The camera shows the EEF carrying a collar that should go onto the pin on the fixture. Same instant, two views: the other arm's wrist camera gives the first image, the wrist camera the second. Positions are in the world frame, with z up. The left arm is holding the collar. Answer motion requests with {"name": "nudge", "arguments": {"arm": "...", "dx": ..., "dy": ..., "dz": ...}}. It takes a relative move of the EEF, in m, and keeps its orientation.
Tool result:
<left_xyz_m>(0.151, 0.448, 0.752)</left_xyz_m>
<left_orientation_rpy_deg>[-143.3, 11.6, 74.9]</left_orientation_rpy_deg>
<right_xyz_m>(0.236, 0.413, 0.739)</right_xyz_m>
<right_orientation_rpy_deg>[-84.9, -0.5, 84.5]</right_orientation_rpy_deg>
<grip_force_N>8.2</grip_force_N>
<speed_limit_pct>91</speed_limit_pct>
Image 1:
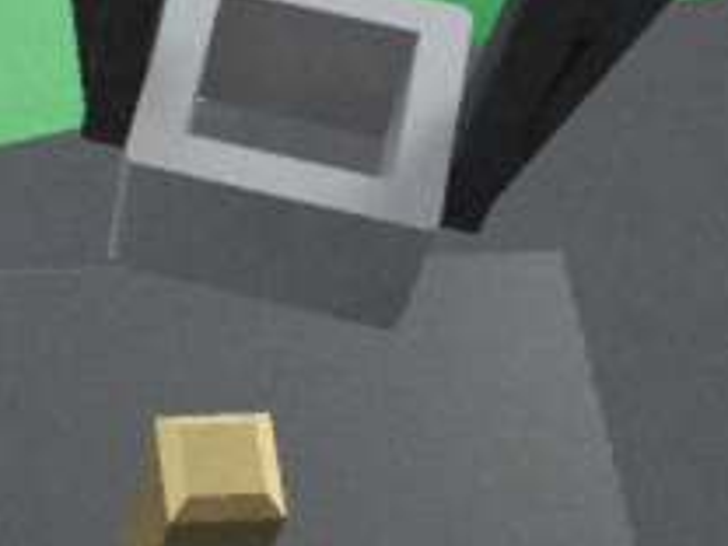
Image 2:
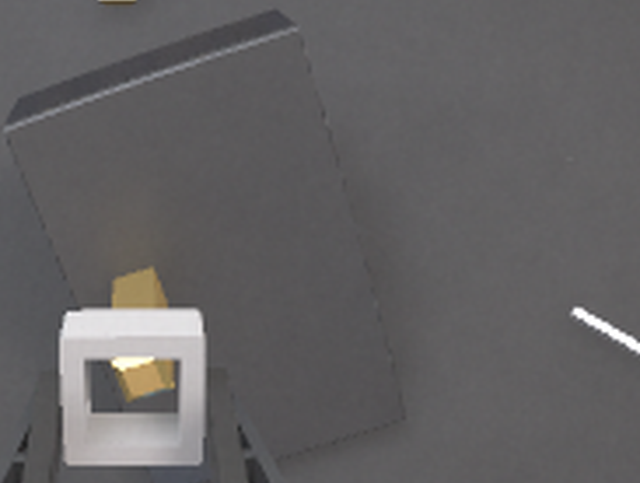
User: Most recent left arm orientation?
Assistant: [-143.3, 11.6, 74.9]

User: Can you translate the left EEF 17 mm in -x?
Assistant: {"name": "nudge", "arguments": {"arm": "left", "dx": -0.017, "dy": 0.000, "dz": 0.000}}
